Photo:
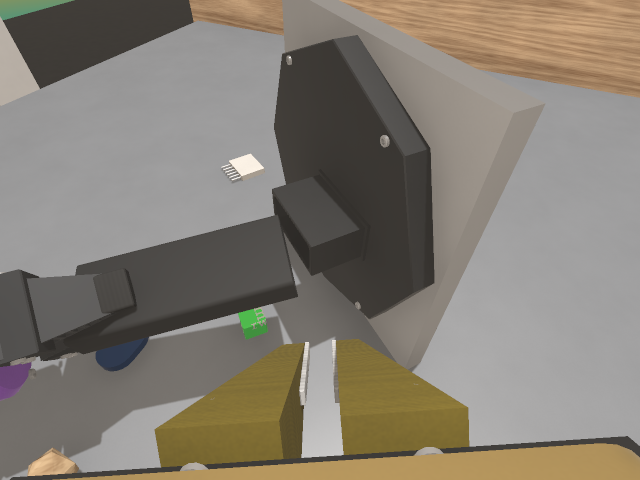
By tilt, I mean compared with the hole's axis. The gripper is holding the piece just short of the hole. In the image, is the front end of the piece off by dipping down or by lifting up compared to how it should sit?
down
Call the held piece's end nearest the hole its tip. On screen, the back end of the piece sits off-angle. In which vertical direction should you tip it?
Down
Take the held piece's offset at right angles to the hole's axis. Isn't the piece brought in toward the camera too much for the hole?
Yes
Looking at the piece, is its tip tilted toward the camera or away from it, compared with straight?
toward
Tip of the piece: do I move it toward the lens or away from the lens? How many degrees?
Away from the lens, 16°
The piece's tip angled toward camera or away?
toward
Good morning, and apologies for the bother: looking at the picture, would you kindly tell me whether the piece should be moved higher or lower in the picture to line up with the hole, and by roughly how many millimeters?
Higher, by 10.8 mm
